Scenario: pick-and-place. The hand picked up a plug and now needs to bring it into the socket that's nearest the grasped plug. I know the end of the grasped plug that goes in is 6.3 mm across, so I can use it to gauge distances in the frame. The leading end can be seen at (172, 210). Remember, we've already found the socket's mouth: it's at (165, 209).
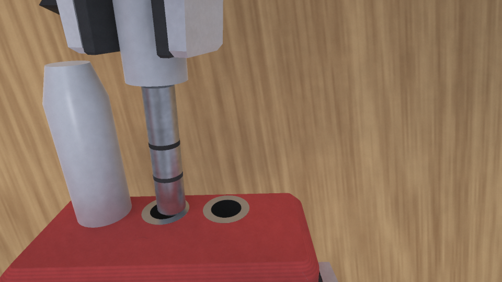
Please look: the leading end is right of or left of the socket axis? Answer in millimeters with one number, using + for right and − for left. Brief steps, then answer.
Leading end at (172, 210), socket at (165, 209)
Gap along the axis ≈ 0.2 mm
Pushed straight in, it lands at (172, 210)
Its miss has a component of 6.3 px right
Scale that way ≈ 4.51 px/mm
Offset = 6.3 / 4.51 = 1.4 mm
=> 1.4

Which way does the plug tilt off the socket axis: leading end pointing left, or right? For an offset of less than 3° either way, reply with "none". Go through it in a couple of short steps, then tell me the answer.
Leading end at (172, 210)
30 mm back along its center line: (157, 80)
If it were straight, that would be at (152, 80)
The difference has a component of 4.5 px right
At about 5.4 px/mm, that's 4.5 / 5.4 = 0.8 mm
Its back end leans asin(0.8 / 30) = 2° that way, so its leading end points left
=> none
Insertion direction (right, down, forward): [0.02, 0.92, 0.39]
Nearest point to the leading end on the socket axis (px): (165, 209)
